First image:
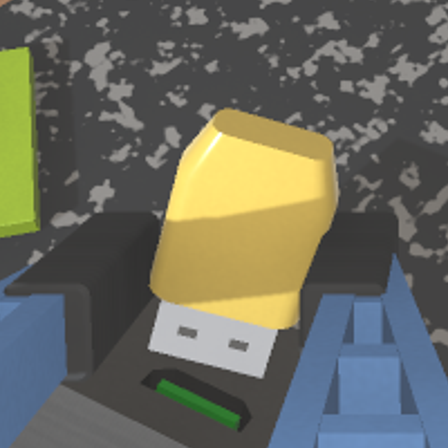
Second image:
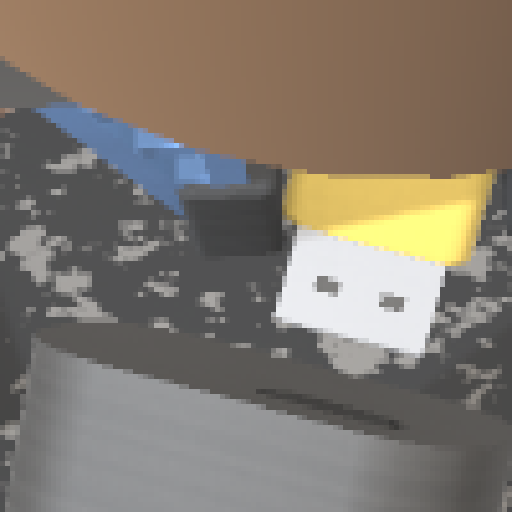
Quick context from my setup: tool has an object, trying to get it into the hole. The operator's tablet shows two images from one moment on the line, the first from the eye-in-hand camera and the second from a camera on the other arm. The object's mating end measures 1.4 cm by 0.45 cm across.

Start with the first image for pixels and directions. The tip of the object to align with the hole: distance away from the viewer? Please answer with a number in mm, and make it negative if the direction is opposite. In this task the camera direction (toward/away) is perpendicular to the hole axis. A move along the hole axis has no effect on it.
0

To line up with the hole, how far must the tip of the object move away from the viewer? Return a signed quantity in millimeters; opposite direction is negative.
0

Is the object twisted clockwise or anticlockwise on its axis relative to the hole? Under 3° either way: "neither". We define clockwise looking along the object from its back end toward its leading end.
Anticlockwise

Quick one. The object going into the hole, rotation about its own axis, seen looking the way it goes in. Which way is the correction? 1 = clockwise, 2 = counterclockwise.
1

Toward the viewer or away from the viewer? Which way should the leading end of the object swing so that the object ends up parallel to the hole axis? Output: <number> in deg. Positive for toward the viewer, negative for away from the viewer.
1

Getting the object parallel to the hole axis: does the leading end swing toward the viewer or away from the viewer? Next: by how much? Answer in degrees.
1° toward

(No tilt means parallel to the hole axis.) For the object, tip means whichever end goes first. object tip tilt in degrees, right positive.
-4

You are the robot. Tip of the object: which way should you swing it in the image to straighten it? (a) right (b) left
a

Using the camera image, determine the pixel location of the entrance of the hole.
(199, 395)

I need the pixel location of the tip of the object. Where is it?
(208, 352)

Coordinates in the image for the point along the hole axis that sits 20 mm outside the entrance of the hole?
(226, 267)

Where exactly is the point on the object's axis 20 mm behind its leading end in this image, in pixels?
(247, 223)

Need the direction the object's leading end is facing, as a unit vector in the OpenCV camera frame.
[-0.31, 0.85, 0.43]

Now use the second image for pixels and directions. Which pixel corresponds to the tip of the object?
(347, 334)

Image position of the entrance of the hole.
(332, 408)

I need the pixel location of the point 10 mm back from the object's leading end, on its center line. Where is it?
(376, 229)

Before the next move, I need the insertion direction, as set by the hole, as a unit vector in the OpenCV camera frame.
[-0.19, 0.93, 0.31]

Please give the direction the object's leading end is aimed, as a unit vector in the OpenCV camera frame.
[-0.25, 0.91, 0.32]

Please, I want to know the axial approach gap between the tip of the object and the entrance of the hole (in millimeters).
7

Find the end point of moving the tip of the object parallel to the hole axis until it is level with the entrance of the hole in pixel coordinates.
(332, 408)

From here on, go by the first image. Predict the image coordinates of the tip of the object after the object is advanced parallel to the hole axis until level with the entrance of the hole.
(199, 396)
